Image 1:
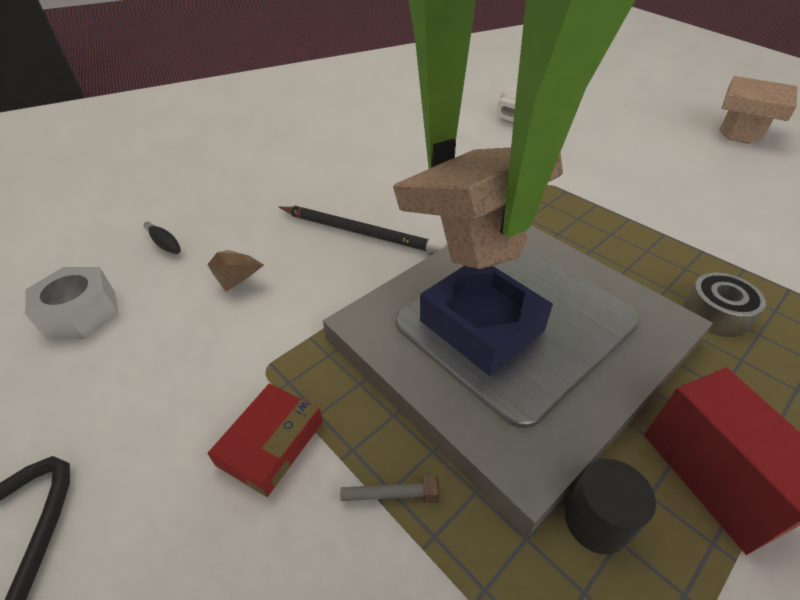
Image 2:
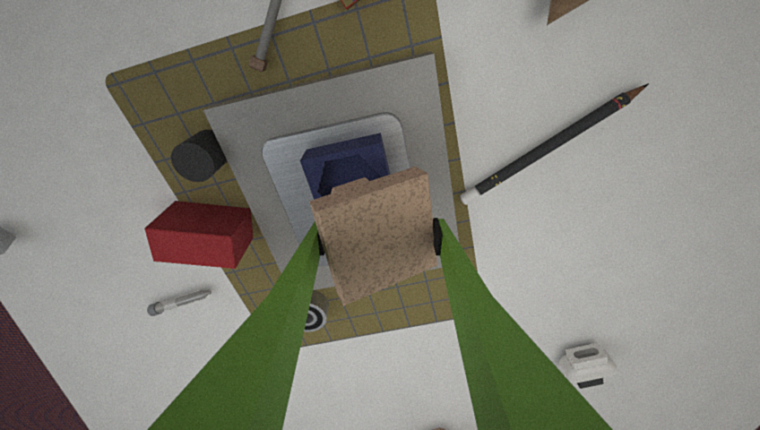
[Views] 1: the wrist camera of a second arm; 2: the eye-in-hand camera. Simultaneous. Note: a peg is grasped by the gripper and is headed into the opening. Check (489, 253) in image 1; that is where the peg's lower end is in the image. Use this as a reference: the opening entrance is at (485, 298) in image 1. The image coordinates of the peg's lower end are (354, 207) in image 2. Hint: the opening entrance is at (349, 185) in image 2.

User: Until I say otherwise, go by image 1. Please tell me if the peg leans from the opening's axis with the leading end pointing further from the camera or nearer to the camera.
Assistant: nearer
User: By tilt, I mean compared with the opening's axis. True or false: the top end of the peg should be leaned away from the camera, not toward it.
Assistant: False
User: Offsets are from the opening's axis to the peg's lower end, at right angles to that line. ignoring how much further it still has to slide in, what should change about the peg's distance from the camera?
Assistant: make it closer
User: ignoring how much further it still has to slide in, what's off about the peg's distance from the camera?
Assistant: it's too far
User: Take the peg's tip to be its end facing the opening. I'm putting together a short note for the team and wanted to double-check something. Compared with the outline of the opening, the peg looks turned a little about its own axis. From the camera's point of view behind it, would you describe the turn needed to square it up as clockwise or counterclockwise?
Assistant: Counterclockwise
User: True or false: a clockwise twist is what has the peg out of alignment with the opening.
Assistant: True
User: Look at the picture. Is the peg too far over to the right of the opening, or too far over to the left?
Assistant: left
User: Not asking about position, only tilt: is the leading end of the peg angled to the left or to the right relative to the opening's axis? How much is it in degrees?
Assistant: 19° right
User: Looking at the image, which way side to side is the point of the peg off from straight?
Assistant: Right
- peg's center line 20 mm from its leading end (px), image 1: (481, 211)
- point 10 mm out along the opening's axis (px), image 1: (488, 283)
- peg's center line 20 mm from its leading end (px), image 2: (367, 223)
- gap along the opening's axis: 24.4 mm
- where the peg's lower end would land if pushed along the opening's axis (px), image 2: (356, 187)
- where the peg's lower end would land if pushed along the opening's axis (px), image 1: (483, 291)
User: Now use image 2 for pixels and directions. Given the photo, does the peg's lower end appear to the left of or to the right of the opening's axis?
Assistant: right
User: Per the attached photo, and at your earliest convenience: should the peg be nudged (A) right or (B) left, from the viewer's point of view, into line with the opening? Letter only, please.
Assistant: B
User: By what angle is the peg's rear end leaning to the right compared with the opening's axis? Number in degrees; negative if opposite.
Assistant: 22
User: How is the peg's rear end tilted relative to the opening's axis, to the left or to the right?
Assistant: right
